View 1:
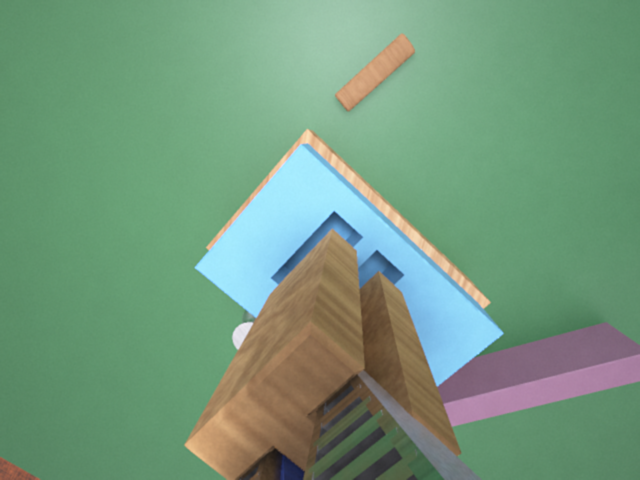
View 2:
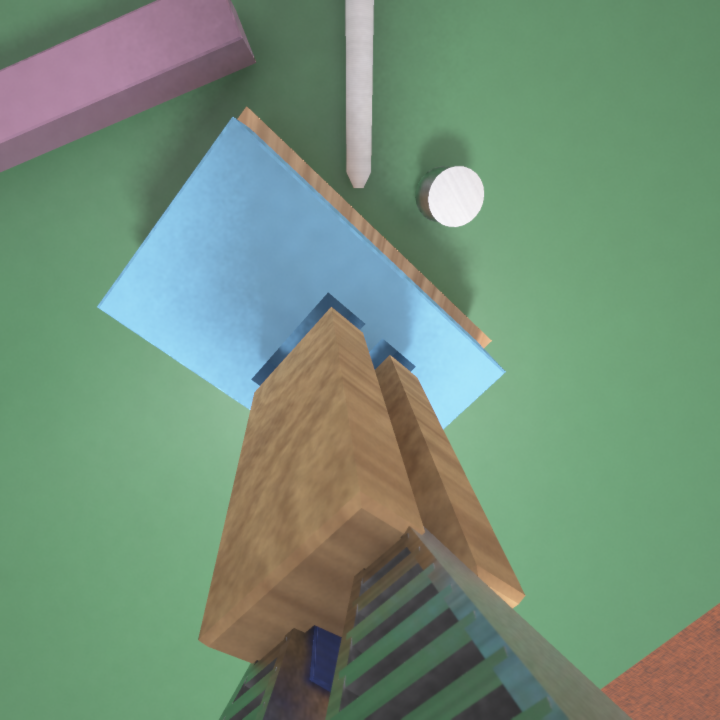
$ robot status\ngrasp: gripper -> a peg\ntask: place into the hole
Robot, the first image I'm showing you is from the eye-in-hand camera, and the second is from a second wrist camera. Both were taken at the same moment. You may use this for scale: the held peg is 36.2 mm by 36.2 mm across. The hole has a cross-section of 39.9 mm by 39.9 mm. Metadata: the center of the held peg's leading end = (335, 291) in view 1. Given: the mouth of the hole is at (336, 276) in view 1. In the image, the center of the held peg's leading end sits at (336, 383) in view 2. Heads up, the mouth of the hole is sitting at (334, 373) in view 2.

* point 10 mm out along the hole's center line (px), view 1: (336, 286)
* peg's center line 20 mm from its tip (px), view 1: (332, 314)
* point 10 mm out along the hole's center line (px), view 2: (335, 386)
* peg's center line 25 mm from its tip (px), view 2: (342, 428)
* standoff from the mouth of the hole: 11 mm
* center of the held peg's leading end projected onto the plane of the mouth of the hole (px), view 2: (335, 368)
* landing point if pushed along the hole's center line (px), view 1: (335, 280)

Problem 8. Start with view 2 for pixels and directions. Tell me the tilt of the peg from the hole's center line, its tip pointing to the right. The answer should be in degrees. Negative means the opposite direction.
-1

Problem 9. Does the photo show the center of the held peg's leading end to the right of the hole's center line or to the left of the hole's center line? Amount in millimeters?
1 mm right

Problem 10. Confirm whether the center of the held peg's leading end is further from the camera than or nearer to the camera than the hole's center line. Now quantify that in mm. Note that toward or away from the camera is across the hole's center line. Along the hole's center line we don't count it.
2 mm nearer

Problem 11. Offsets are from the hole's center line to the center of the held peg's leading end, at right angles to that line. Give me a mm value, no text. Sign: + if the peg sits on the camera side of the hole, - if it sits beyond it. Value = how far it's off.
2

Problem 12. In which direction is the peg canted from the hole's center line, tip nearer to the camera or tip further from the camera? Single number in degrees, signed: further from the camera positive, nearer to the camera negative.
-2

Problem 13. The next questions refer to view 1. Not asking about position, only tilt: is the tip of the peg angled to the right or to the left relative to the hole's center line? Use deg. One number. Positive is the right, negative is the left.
1
